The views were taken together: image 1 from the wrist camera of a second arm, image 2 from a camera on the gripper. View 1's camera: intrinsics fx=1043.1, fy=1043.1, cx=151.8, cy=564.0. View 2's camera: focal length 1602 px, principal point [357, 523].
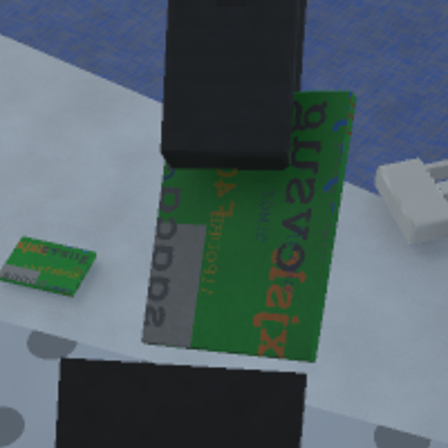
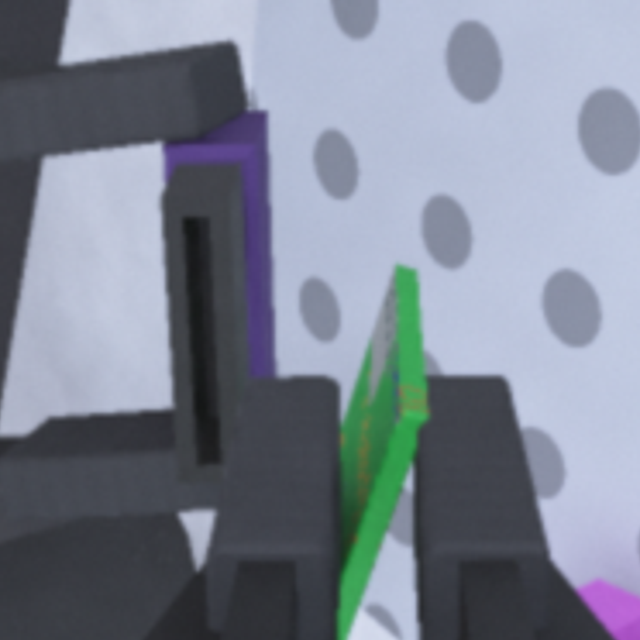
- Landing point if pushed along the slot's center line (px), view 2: [366, 373]
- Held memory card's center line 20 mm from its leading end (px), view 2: [365, 481]
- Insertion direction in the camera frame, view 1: [-0.07, 0.99, 0.15]
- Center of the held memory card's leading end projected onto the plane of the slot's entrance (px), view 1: [223, 374]
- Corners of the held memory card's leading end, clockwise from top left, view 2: [395, 262], [417, 269], [340, 496], [319, 490]
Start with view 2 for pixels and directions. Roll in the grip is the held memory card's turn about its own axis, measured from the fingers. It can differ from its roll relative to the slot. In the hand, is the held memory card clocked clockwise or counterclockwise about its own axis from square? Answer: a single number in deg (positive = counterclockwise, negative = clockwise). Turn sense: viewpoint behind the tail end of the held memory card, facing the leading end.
-18
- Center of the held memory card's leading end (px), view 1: [225, 352]
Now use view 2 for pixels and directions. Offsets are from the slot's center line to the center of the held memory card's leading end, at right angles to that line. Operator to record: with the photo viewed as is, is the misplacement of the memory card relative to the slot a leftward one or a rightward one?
Rightward
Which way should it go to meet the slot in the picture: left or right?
Left
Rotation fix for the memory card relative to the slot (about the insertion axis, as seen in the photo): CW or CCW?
CCW
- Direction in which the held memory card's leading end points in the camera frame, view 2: [0.01, -0.48, 0.88]
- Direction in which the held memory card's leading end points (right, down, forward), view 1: [-0.13, 0.98, 0.16]
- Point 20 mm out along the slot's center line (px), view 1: [197, 187]
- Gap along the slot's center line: 2.7 mm
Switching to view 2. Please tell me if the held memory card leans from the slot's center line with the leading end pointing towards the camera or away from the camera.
Towards
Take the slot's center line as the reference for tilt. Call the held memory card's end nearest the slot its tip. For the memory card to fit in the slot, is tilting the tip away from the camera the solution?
Yes
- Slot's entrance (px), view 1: [184, 366]
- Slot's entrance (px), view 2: [202, 345]
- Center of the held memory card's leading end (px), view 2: [366, 383]
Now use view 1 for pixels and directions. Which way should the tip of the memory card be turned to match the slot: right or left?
Right
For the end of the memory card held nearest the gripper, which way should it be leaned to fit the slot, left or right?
left
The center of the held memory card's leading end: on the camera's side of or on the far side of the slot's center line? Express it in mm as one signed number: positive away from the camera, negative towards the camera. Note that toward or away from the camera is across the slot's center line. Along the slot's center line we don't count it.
+14.9
